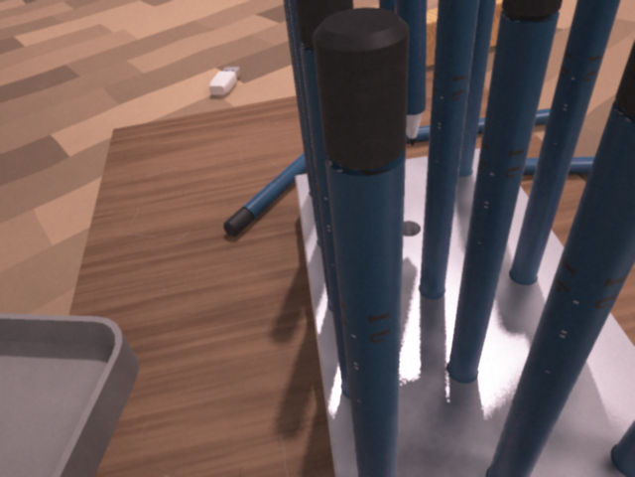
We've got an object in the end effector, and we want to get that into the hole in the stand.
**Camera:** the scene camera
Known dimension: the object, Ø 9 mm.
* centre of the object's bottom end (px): (412, 145)
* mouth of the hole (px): (408, 228)
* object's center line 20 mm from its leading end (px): (412, 93)
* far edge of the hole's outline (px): (409, 220)
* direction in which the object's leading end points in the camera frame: [0.14, 0.72, 0.68]
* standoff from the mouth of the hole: 39.5 mm
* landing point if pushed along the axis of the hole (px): (409, 228)
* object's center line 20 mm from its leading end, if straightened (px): (414, 92)
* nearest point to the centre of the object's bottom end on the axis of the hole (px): (412, 145)
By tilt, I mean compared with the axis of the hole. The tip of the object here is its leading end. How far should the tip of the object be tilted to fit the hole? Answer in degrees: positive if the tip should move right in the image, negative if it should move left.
-2°
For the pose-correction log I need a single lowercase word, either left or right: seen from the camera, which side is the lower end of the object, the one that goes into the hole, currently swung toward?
right
